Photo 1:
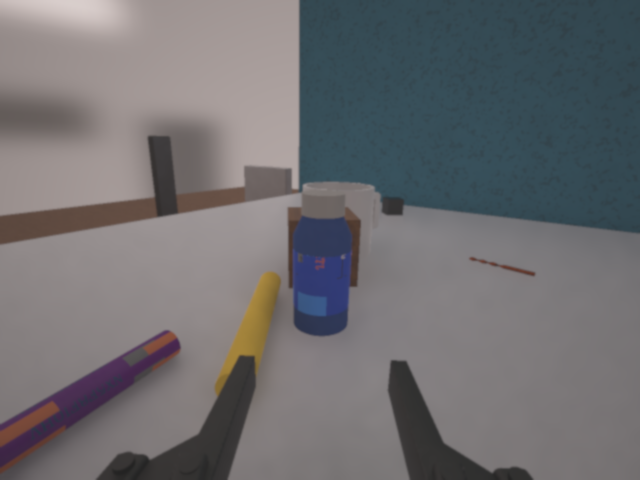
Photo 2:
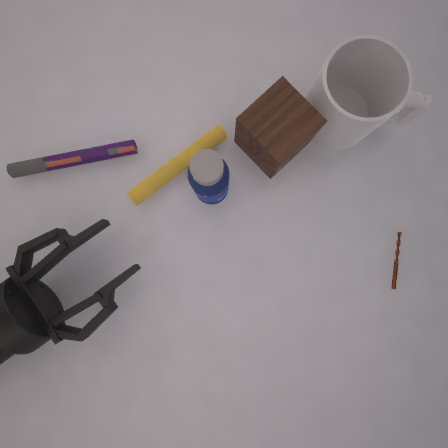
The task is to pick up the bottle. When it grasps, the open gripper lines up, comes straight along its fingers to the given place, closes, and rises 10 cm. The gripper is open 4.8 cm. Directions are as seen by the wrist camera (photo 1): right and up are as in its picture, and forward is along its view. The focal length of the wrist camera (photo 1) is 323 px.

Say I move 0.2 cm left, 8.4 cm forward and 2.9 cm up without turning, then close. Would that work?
No.

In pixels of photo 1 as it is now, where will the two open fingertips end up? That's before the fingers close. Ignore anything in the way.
[278, 269] and [356, 272]

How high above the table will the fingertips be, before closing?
4.5 cm
